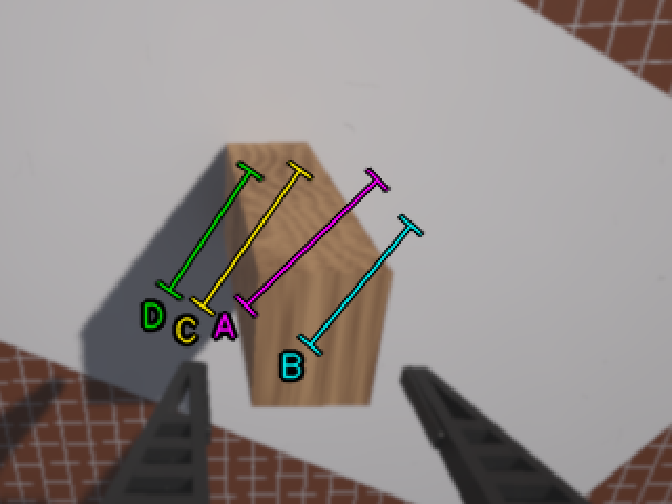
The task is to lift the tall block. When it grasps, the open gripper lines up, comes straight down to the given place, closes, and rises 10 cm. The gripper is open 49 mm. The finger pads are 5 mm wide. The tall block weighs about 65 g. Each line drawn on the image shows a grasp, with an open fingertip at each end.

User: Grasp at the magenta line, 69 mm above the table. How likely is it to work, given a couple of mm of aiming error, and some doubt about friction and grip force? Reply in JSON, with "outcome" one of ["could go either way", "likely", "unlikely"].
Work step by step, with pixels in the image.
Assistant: Open fingertips: (246, 305) and (377, 179)
Way in: a finger hits the tall block at (253, 368).
Answer: {"outcome": "unlikely"}
